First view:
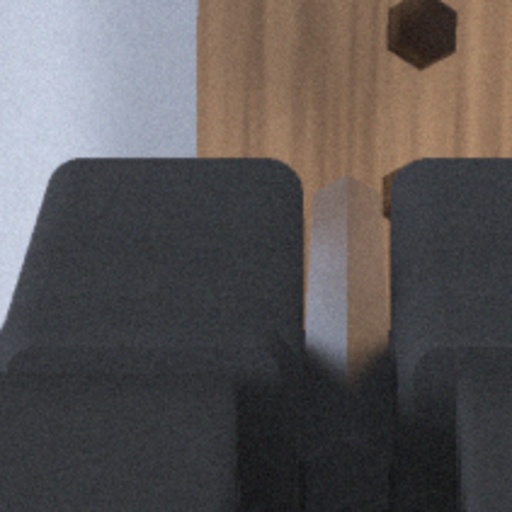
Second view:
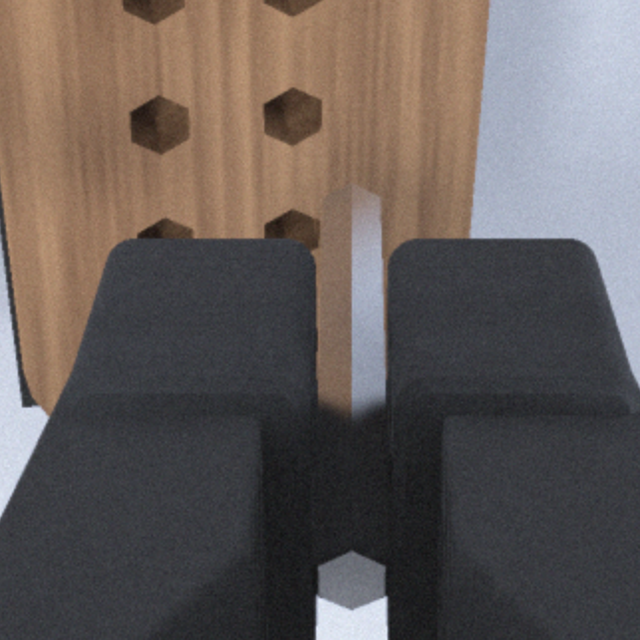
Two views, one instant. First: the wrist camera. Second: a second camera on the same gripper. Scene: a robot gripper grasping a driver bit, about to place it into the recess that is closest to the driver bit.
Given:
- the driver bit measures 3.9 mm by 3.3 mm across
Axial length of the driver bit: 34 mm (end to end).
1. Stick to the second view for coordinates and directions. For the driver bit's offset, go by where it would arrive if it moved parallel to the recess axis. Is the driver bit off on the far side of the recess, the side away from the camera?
Yes
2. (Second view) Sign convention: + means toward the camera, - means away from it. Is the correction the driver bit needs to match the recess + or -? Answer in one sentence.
The correction is +.
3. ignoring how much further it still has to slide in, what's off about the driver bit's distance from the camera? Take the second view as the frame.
it's too far
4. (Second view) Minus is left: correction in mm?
-2 mm
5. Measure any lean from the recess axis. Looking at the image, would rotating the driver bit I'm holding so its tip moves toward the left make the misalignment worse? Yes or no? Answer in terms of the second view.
No
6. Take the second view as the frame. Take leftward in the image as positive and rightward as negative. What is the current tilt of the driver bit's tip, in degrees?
-8°
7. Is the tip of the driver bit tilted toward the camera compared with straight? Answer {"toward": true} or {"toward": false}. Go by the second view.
{"toward": false}
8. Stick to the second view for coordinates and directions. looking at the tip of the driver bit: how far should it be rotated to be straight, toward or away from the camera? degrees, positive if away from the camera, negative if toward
-8°
